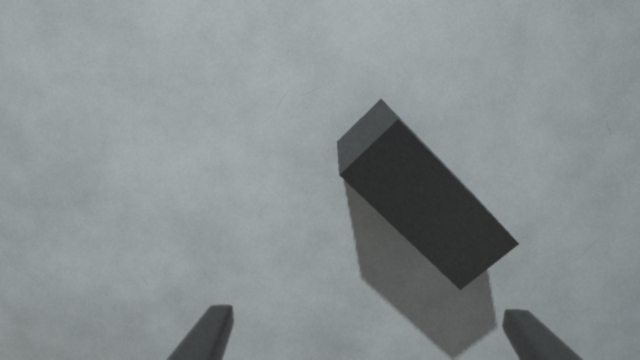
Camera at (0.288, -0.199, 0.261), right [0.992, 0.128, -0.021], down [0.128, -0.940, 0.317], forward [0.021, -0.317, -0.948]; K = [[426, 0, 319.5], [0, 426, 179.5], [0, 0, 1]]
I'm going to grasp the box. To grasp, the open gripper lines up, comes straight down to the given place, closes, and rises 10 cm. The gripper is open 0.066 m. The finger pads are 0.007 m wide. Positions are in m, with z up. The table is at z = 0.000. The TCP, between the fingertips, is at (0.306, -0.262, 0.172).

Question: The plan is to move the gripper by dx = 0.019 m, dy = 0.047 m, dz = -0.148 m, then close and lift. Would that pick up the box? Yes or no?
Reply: No
